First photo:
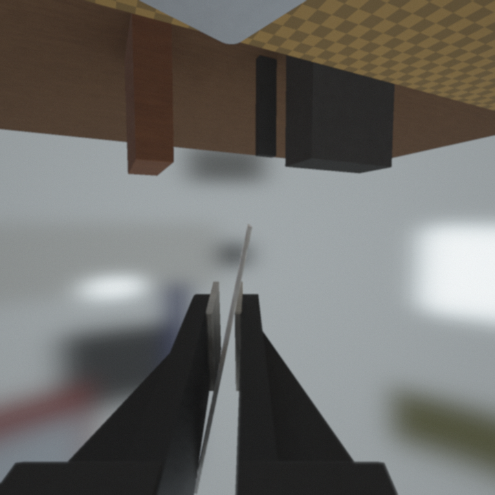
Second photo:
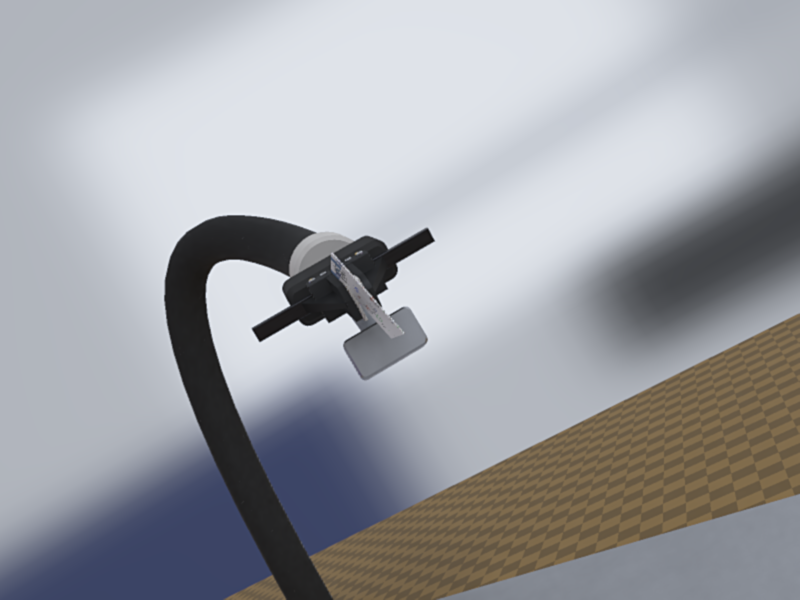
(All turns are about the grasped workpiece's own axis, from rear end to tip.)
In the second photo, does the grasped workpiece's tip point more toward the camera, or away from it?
toward
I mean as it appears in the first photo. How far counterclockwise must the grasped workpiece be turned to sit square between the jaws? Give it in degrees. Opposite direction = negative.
12
